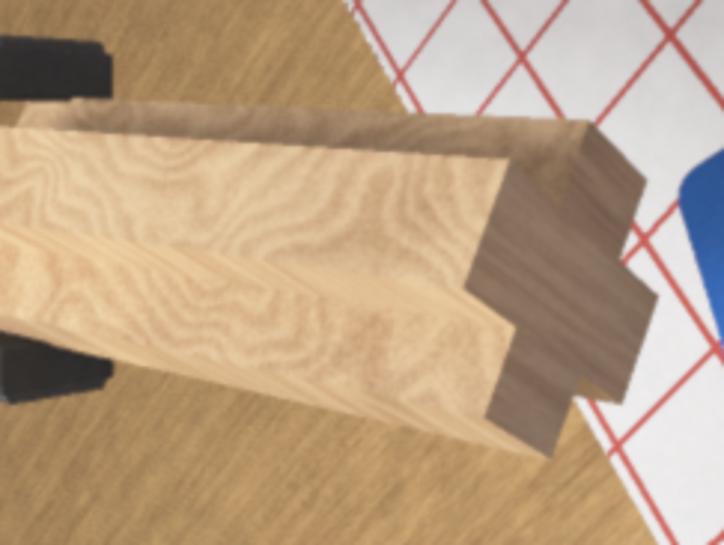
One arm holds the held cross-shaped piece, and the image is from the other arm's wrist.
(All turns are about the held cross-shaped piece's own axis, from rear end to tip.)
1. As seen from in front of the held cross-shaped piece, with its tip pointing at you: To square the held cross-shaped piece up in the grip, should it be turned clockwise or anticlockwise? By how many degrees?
28° anticlockwise
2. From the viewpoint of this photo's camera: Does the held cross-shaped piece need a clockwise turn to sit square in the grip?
no
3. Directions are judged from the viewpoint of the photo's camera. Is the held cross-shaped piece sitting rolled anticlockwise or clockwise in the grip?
clockwise
